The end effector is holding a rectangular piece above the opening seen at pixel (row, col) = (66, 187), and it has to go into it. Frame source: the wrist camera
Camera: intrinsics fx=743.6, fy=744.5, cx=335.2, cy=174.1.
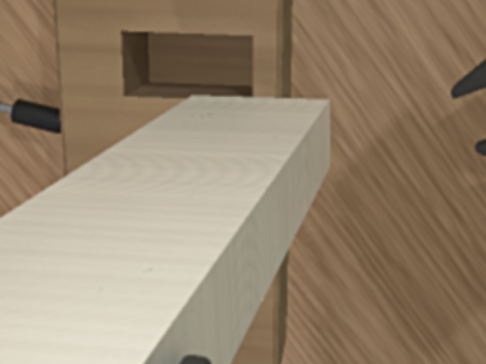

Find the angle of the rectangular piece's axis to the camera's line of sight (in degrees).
20
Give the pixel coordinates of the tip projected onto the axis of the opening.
(173, 75)
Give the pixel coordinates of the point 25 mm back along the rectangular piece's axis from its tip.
(237, 156)
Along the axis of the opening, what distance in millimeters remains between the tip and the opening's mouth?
Unclear from nearly end-on: roughly 0 to 23 mm. A side view would help.
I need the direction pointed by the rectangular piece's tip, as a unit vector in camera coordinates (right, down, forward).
[0.14, -0.31, 0.94]
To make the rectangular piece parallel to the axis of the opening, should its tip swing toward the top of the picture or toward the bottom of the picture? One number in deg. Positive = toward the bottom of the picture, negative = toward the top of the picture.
3
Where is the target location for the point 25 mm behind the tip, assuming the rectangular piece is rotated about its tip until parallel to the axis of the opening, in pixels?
(249, 151)
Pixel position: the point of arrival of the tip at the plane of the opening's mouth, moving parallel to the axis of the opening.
(269, 117)
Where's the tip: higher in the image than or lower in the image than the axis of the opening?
lower
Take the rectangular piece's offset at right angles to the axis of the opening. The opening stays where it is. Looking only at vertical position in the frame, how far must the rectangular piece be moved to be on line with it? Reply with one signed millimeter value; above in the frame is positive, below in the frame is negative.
+14.7 mm
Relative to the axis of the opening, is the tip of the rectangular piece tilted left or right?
right
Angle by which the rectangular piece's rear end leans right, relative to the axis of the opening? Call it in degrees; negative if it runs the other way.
-7
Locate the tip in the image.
(262, 129)
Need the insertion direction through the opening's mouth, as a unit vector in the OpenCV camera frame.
[0.03, -0.27, 0.96]
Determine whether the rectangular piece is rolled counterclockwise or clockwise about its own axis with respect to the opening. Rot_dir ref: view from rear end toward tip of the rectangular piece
counterclockwise
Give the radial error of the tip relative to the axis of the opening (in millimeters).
27.6
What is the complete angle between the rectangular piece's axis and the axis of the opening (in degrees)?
7
